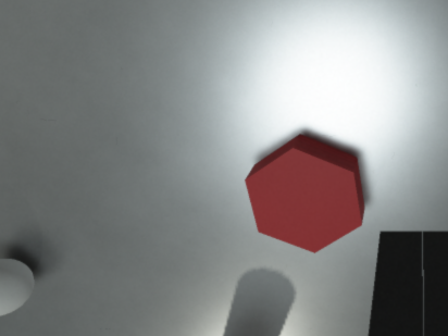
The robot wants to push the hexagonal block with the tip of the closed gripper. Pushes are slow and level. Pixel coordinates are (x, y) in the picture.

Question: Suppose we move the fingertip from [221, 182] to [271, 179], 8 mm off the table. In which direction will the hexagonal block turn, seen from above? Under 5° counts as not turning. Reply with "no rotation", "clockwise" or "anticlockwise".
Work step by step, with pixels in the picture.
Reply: In the picture, it goes mostly right.
The center of mass is at [307, 194].
The push's line passes above the center of mass.
Pushing right, above the center of mass, turns it clockwise.
Answer: clockwise
